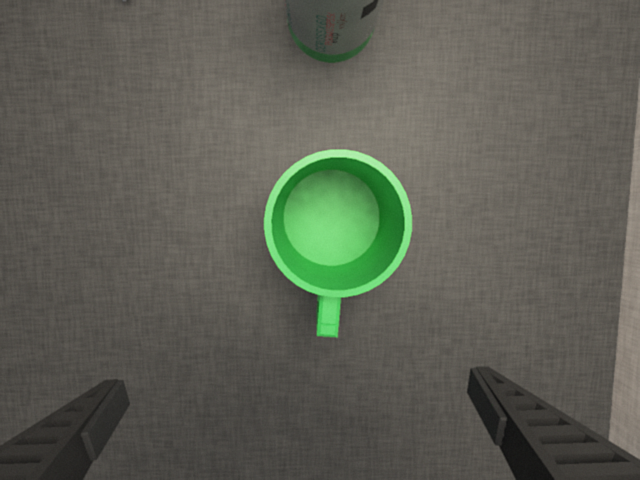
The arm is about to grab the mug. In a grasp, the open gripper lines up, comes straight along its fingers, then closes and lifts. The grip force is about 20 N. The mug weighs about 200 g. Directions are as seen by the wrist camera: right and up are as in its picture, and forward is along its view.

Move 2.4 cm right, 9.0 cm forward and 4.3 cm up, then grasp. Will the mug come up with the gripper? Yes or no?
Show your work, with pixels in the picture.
Open fingertips: [254, 248] and [445, 242]
Their height above the table: 6.8 cm
Way in: clear.
The fingers overlap it by 1.6 cm from their tips.
Width at the pads: 7.4 cm
Once gripped, the pads press on it about 5° from head-on.
Weight: about 200 g
Center of mass: [332, 229]
The pads can hold that.
Answer: Yes
